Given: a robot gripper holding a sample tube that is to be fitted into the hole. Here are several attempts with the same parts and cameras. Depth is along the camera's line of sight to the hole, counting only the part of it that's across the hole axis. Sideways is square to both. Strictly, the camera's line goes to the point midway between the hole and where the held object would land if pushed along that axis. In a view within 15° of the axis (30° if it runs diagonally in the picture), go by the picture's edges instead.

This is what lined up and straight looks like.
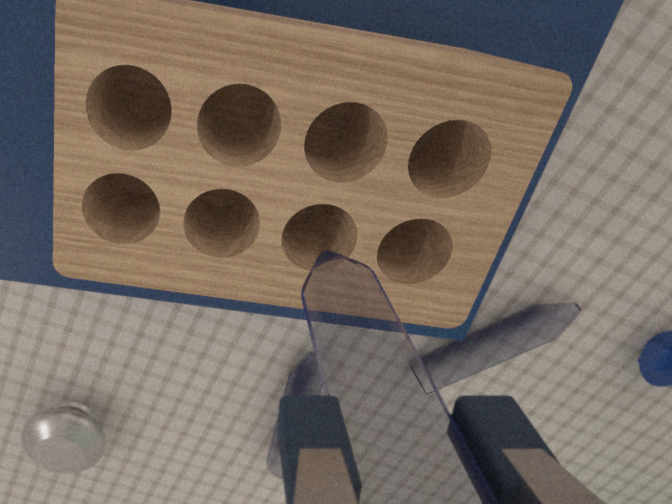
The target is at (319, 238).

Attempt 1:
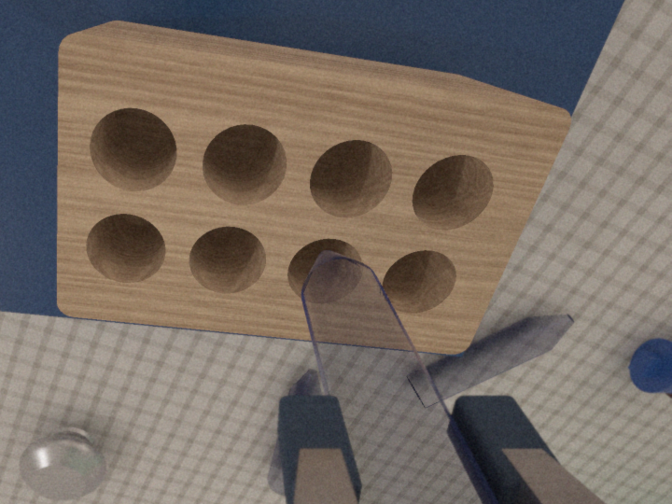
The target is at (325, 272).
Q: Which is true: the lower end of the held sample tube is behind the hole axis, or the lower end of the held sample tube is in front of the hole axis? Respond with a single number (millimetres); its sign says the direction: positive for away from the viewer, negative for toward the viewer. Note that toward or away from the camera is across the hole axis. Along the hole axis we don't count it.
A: -8.6
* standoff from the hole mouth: 6.7 mm

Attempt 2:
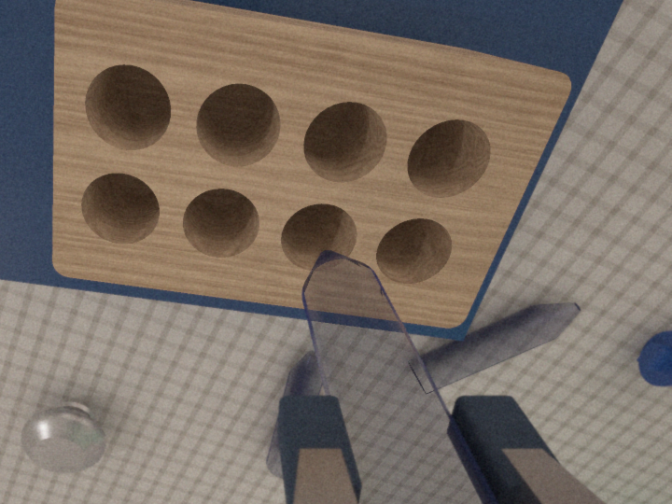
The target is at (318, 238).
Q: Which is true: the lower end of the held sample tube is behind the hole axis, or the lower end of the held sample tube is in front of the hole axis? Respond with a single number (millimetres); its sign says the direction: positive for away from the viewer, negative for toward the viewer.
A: 0.2
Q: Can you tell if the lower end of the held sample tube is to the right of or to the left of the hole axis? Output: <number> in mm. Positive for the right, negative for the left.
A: 0.3
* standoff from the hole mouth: 10.6 mm

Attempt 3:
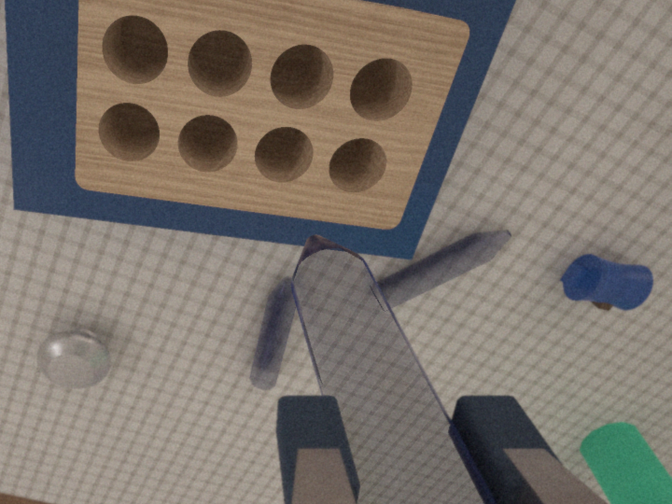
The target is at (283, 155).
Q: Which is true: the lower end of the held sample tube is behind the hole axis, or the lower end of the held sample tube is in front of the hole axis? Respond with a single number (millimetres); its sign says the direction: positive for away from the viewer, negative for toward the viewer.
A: 1.9
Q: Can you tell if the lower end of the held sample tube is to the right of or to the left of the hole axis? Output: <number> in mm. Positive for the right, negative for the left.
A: -0.9
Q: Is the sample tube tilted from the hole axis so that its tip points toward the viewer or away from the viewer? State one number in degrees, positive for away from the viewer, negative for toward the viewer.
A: -3.1
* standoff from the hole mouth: 58.0 mm

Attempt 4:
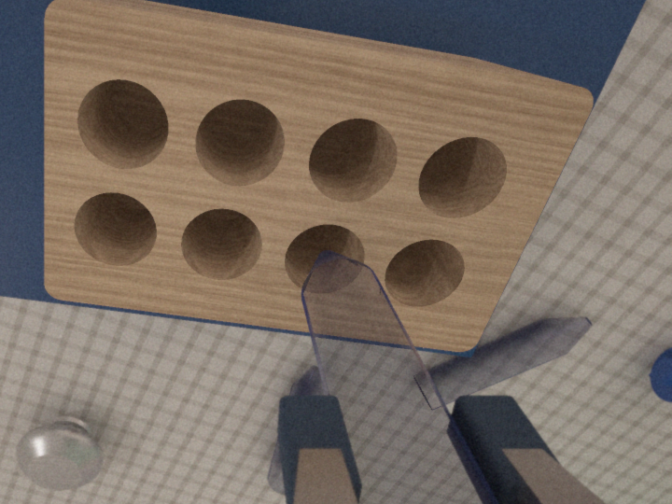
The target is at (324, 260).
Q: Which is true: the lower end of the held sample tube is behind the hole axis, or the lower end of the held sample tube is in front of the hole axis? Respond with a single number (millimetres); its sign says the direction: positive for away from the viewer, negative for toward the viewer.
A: -1.9
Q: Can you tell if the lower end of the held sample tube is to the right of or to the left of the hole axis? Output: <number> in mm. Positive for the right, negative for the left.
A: 0.8
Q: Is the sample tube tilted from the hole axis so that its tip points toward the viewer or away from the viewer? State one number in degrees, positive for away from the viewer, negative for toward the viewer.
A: 0.0
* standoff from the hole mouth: 2.1 mm

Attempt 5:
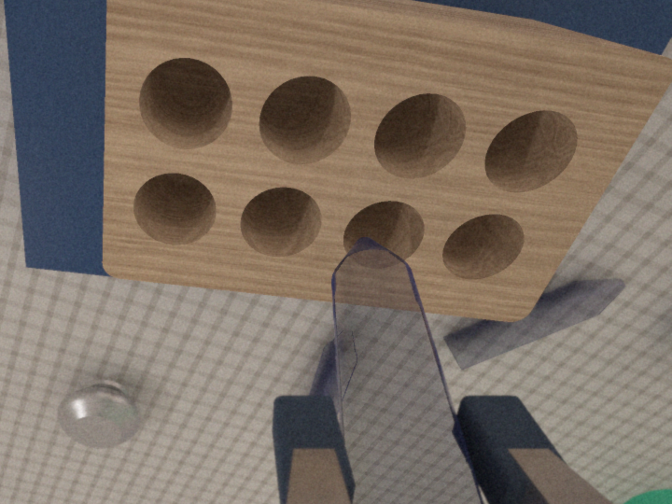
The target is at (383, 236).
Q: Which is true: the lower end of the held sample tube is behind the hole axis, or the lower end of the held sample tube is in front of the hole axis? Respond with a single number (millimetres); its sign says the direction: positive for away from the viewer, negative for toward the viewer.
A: -3.8
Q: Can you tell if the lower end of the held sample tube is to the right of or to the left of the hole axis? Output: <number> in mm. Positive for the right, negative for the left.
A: -5.1
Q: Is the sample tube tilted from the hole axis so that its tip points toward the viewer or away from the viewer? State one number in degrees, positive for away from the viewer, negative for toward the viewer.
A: 5.0
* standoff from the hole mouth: 5.0 mm

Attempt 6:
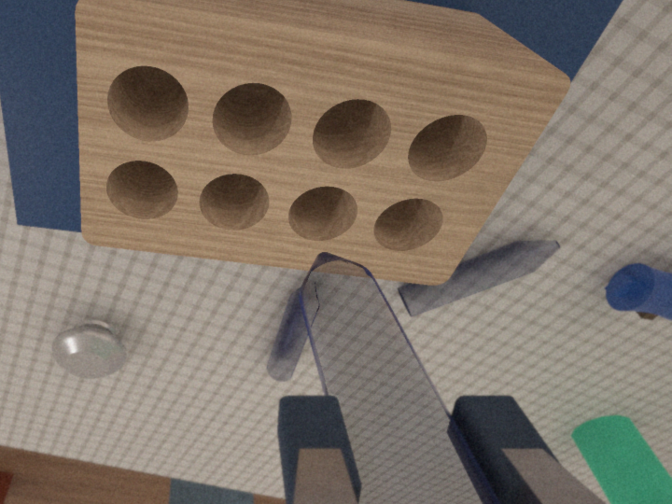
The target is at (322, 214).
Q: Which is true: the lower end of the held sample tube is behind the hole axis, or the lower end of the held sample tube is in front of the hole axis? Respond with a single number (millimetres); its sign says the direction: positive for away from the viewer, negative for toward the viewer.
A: -6.0
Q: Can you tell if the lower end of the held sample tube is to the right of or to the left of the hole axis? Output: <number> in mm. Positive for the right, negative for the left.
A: -2.6
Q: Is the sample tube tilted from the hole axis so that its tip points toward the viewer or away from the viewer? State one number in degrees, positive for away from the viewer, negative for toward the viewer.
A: 12.7
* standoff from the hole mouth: 25.4 mm

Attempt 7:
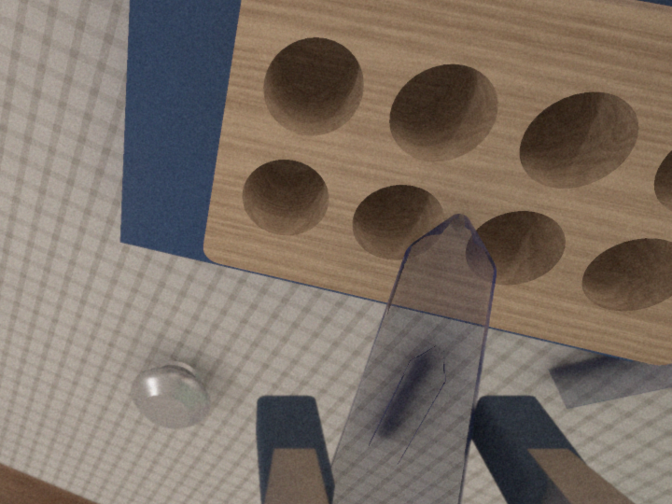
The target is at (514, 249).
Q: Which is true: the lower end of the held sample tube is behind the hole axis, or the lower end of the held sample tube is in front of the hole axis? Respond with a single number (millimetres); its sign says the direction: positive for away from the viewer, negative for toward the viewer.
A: -13.7
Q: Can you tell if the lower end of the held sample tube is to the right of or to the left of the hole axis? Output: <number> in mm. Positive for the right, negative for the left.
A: -7.5
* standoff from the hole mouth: 1.0 mm
